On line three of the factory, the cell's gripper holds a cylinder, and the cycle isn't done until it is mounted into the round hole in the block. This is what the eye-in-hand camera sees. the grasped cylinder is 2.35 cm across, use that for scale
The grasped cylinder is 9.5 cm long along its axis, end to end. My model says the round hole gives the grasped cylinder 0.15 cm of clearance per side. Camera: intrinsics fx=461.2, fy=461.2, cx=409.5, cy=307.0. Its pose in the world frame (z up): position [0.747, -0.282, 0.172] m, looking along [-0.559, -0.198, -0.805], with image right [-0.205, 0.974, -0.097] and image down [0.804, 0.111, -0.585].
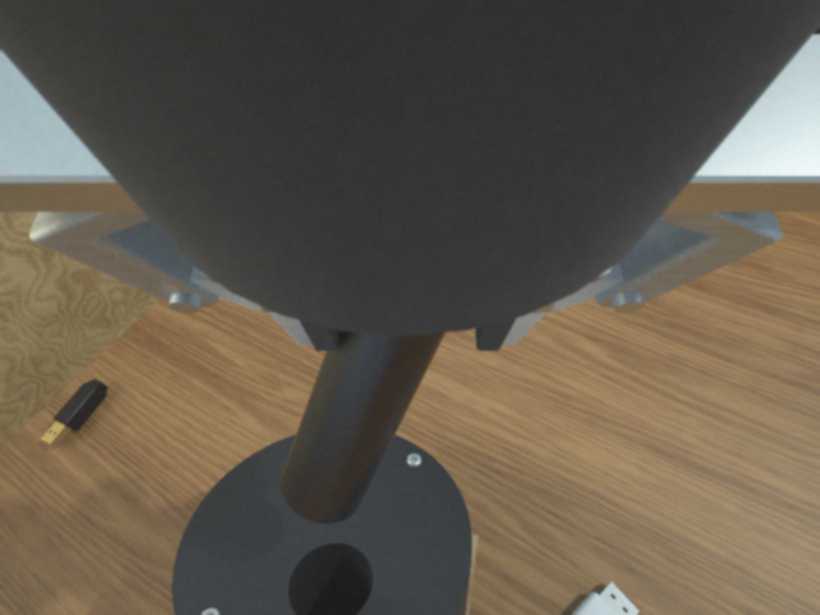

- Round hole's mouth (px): (331, 582)
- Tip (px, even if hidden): (320, 489)
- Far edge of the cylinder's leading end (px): (318, 461)
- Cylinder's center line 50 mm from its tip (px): (379, 352)
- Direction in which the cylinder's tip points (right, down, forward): [-0.36, 0.82, 0.45]
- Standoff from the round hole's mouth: 39 mm
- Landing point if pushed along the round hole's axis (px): (332, 572)
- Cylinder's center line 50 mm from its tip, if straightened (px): (300, 340)
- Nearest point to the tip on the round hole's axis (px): (319, 498)
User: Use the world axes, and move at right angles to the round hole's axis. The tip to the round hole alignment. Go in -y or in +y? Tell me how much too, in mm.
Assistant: +y, 1 mm
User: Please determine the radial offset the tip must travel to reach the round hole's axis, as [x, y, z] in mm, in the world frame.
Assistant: [2.7, 0.7, 1.3]
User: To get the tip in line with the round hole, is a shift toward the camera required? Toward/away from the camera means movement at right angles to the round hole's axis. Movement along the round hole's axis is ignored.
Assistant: Yes
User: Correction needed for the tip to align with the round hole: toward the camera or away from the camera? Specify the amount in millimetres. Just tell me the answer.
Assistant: Toward, 3 mm
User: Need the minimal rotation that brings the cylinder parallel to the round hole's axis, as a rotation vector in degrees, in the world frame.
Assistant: [19, 5, 9]
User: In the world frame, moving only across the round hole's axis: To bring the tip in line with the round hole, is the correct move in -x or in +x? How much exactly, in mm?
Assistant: +x, 3 mm
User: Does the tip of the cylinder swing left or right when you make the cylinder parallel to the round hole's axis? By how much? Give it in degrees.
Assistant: Right, 20 deg
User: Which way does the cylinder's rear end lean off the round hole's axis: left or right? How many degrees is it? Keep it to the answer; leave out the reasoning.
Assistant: Right, 20 deg
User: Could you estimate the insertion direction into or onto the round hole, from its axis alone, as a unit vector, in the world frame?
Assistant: [0.43, 0.00, -0.90]
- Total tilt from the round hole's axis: 21 deg
